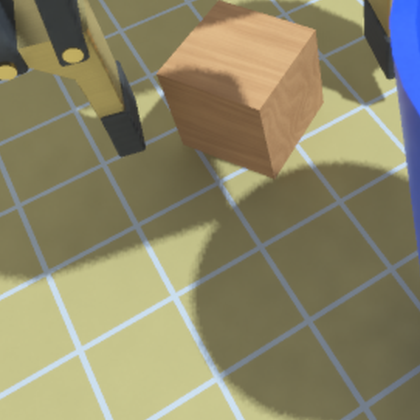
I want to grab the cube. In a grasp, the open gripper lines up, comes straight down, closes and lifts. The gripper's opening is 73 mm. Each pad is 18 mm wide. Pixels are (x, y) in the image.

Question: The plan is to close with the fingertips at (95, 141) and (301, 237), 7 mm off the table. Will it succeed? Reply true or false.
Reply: false
